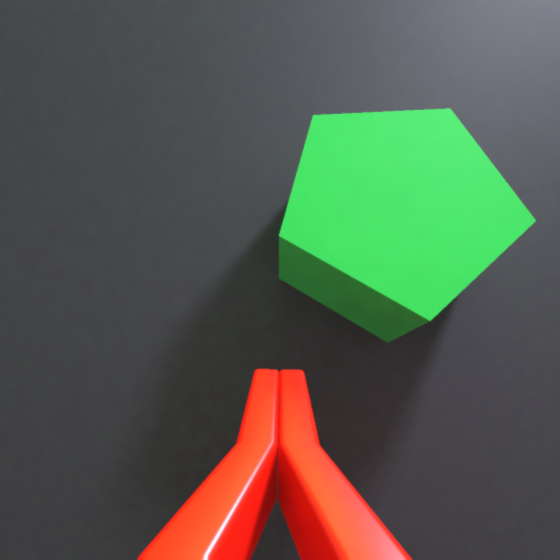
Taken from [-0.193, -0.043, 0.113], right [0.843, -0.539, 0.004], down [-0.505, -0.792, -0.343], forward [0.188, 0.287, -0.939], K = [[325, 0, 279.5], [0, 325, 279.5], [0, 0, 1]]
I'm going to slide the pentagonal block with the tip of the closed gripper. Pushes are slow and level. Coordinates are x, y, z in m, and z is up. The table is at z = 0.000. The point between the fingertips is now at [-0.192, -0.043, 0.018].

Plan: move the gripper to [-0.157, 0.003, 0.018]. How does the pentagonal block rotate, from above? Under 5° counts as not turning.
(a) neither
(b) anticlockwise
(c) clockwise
c

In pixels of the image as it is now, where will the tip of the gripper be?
[294, 214]

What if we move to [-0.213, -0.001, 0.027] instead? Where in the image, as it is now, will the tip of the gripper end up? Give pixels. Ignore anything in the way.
[134, 302]

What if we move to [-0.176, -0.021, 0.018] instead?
[283, 300]
